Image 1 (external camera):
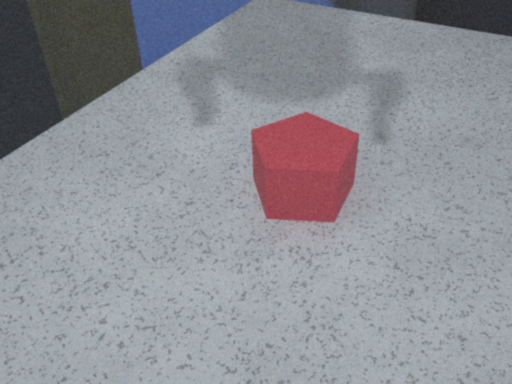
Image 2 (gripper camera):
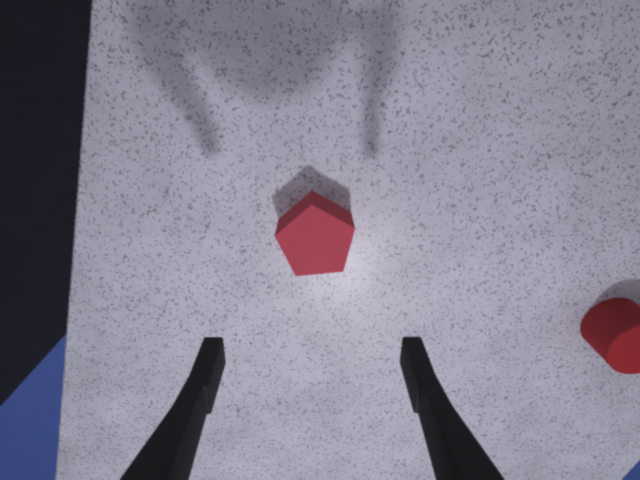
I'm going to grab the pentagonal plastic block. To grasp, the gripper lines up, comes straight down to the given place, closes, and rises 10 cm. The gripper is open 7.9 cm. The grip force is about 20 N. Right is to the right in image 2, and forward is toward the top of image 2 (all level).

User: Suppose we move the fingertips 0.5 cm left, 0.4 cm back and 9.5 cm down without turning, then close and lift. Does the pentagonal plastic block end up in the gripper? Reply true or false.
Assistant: true
